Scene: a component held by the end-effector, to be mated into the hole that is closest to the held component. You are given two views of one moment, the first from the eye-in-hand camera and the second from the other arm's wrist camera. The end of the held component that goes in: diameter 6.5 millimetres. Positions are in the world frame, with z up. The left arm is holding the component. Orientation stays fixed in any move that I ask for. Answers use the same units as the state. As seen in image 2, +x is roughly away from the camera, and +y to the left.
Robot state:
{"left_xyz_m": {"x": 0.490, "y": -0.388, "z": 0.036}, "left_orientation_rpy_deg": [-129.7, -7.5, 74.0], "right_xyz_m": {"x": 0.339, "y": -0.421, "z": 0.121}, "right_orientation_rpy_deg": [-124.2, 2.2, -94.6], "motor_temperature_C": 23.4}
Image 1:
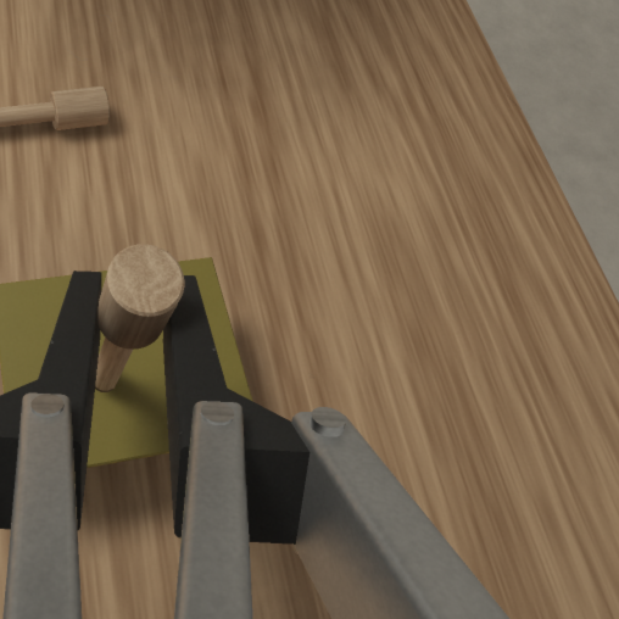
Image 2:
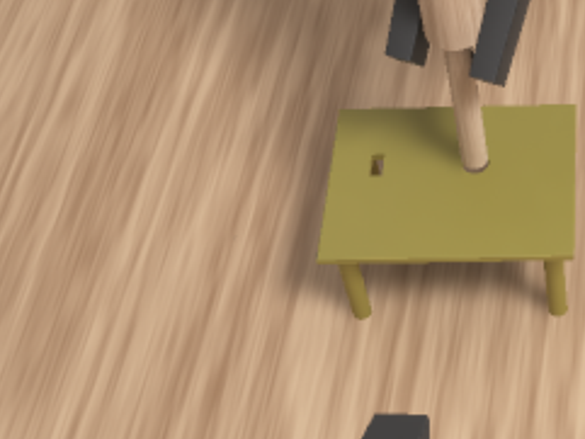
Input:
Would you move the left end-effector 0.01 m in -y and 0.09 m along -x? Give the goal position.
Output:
{"x": 0.400, "y": -0.398, "z": 0.036}
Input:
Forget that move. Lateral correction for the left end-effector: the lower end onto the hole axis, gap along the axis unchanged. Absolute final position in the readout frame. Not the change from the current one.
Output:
{"x": 0.490, "y": -0.388, "z": 0.036}
